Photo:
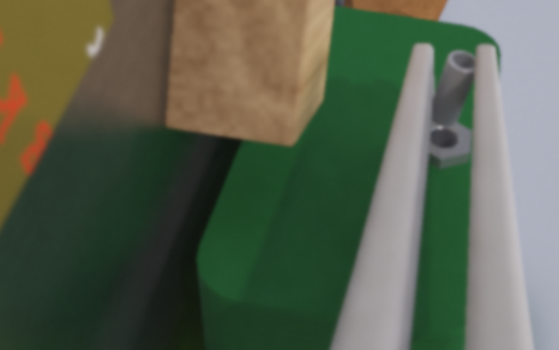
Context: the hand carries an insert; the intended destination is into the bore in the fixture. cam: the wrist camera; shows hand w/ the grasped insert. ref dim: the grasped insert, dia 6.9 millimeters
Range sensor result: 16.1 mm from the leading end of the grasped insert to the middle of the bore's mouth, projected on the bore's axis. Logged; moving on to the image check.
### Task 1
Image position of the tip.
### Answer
[442, 115]

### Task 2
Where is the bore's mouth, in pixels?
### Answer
[443, 137]

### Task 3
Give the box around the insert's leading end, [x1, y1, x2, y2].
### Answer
[428, 105, 457, 126]

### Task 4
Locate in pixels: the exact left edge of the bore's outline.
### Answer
[429, 134]

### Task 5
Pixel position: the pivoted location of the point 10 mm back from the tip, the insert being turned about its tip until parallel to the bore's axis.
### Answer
[448, 81]

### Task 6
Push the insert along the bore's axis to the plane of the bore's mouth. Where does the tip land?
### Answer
[434, 166]

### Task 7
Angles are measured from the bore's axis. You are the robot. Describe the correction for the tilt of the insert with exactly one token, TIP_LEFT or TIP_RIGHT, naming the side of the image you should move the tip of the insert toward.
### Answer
TIP_RIGHT

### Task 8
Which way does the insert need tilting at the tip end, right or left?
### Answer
Right

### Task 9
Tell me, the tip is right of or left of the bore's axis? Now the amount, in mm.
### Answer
1 mm left

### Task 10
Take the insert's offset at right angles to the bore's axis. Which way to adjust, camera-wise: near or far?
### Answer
Far.

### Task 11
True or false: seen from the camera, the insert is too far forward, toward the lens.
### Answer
True
